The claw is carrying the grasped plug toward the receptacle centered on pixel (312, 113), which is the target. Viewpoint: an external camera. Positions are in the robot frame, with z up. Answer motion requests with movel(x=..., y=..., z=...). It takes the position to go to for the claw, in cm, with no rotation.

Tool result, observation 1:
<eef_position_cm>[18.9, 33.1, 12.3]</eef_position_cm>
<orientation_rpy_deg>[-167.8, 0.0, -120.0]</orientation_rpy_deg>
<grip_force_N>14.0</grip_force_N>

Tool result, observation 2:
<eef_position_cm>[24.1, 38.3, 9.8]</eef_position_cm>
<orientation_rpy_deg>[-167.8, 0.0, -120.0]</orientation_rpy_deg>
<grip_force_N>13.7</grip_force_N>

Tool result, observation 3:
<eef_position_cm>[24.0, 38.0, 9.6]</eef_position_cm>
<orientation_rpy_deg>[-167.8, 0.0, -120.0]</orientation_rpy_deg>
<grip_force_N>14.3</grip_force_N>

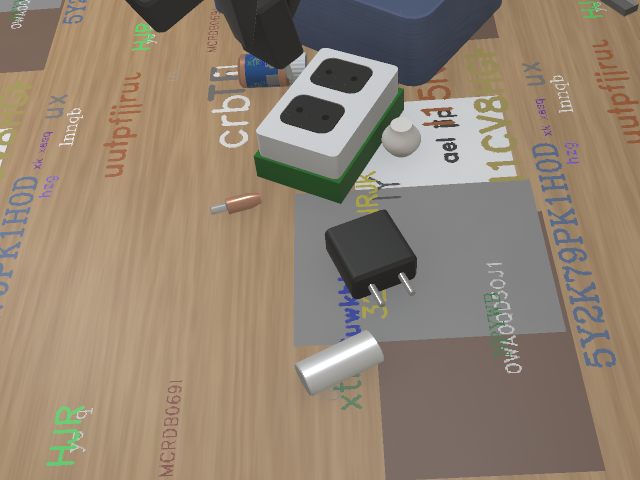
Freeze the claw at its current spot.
movel(x=24.0, y=38.0, z=9.6)
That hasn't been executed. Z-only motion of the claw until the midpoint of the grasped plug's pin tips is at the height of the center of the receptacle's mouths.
movel(x=24.0, y=38.0, z=7.0)
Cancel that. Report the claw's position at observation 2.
[24.1, 38.3, 9.8]
